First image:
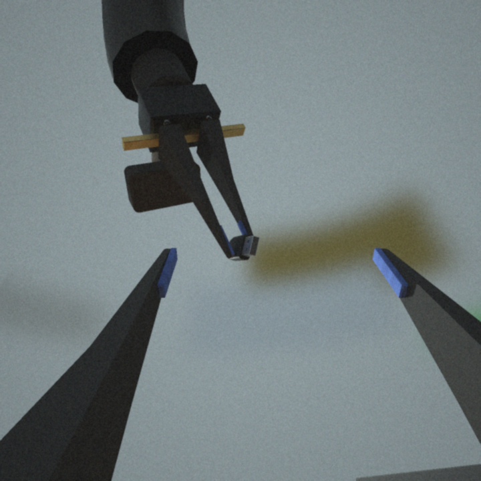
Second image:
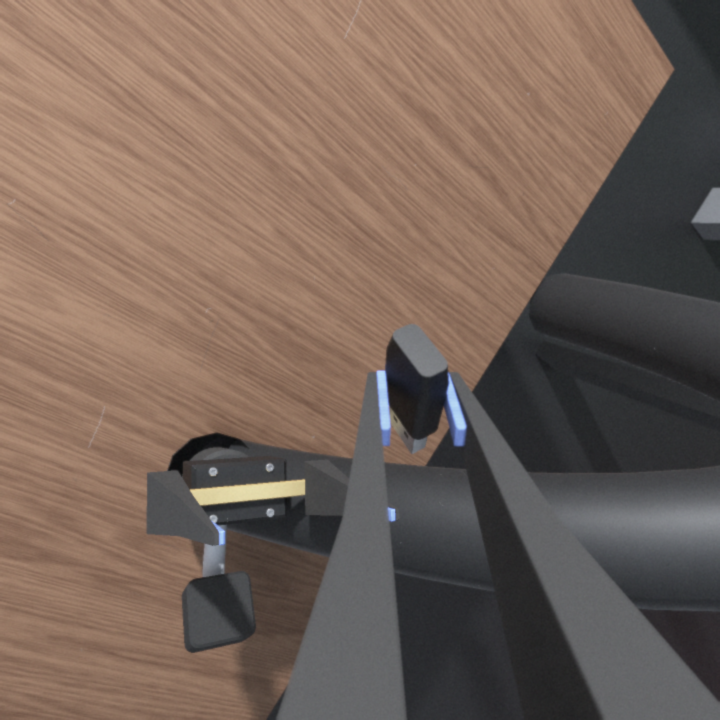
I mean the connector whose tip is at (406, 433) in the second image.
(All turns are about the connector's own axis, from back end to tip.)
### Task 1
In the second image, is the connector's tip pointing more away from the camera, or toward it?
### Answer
Away
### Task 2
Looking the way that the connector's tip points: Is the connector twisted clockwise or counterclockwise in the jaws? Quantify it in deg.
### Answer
Counterclockwise, 29 degrees
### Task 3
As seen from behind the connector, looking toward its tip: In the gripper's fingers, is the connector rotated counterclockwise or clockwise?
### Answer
Counterclockwise
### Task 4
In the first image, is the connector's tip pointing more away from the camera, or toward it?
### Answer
Toward
